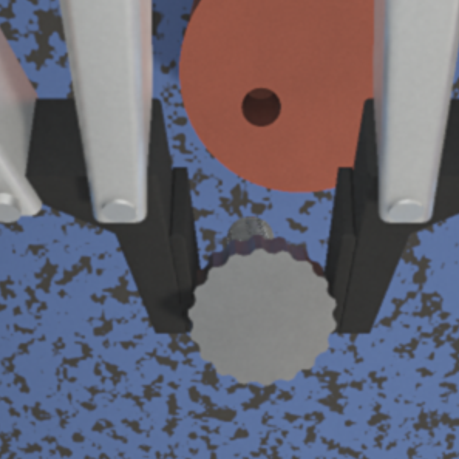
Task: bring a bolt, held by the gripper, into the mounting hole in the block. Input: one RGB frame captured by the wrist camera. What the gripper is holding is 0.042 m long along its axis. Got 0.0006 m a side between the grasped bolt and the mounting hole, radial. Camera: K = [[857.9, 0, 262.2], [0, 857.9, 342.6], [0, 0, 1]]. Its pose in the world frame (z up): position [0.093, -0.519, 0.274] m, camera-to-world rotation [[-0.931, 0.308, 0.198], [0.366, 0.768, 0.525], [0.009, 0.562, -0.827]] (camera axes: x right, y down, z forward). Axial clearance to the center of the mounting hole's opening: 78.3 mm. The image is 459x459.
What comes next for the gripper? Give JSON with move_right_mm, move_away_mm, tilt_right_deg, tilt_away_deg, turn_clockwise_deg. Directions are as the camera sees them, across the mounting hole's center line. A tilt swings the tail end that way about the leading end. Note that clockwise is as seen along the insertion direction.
{"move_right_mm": 3.0, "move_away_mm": -0.8, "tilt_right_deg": -3, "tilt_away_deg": 9, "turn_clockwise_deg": 0}

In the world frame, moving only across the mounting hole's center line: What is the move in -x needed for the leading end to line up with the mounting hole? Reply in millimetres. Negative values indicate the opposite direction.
3.1

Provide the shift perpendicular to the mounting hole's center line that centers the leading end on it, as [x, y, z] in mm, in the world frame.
[-3.1, 0.4, 0.0]
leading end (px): (249, 238)
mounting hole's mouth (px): (261, 107)
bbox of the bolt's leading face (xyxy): [226, 216, 272, 260]
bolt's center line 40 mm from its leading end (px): (262, 315)
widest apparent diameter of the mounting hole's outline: 40 px
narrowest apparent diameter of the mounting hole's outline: 39 px
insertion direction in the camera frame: [-0.01, -0.56, 0.83]
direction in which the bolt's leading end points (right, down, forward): [-0.06, -0.42, 0.90]
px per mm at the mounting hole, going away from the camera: 3.5
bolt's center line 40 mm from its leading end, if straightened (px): (249, 348)
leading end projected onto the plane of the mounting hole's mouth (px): (250, 110)
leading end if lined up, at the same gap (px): (264, 235)
